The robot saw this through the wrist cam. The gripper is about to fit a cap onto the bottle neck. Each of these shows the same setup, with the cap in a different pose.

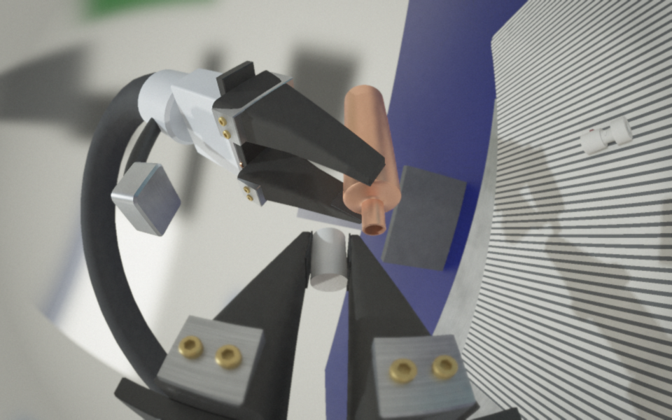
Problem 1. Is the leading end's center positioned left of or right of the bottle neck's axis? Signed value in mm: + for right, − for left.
-19.7
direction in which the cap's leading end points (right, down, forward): [-0.04, -0.68, 0.73]
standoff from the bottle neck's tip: 2.4 mm

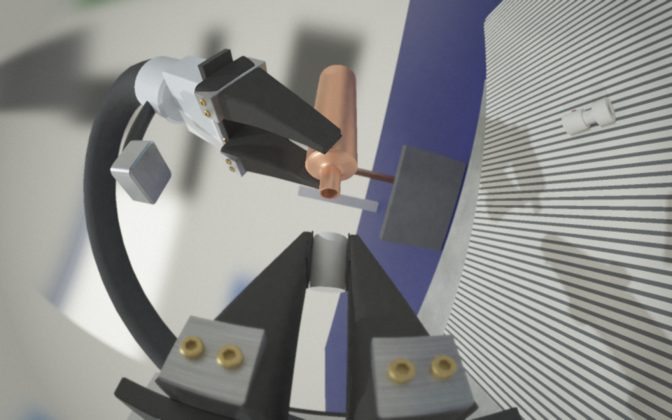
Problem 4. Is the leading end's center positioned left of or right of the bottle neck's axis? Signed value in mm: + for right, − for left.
1.7
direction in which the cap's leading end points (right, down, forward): [0.05, -0.88, 0.47]
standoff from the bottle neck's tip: 24.0 mm

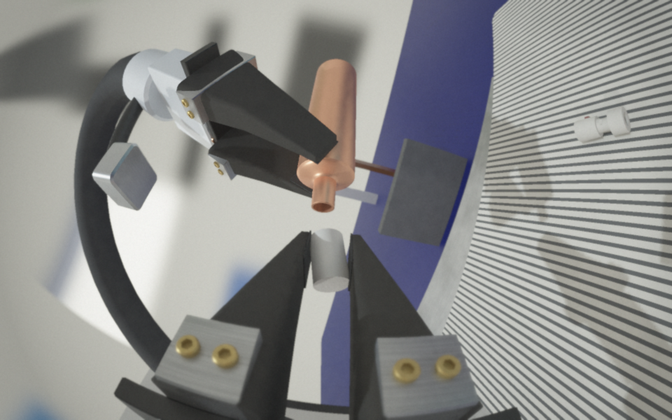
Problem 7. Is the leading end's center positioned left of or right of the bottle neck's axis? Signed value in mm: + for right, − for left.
2.6
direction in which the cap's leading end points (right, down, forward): [-0.13, -0.74, 0.66]
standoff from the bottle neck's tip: 11.6 mm

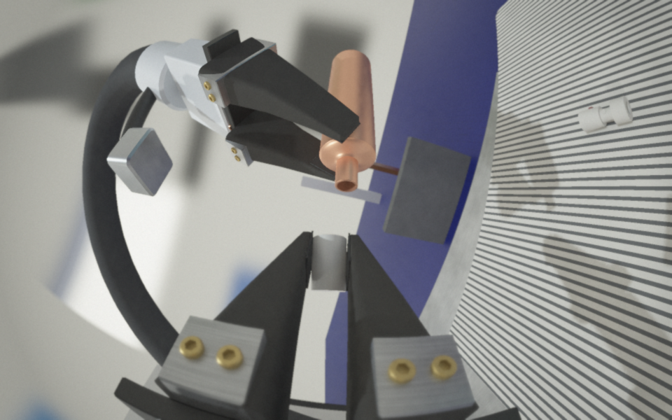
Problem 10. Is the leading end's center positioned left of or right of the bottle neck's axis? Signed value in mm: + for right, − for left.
-5.8
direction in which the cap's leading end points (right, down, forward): [0.02, -0.93, 0.37]
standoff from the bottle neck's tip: 22.0 mm

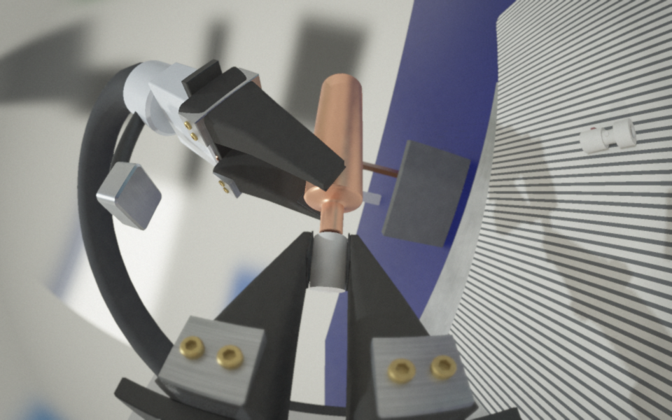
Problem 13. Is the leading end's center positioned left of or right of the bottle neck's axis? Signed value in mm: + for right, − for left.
0.0
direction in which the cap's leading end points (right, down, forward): [0.05, -0.88, 0.47]
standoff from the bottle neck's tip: 2.1 mm

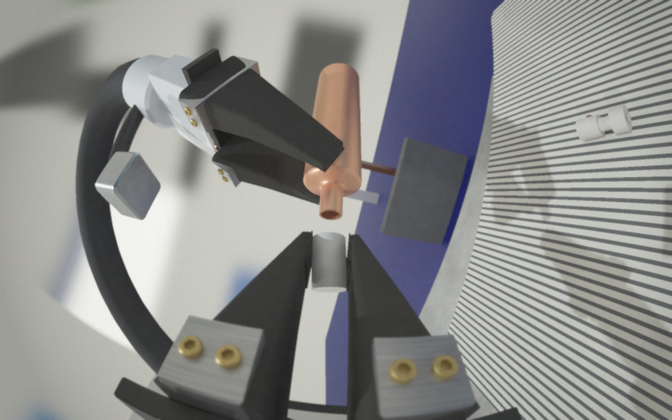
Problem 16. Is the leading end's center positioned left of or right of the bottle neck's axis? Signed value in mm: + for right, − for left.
-0.2
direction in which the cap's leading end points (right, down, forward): [-0.03, -0.88, 0.47]
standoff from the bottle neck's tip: 9.2 mm
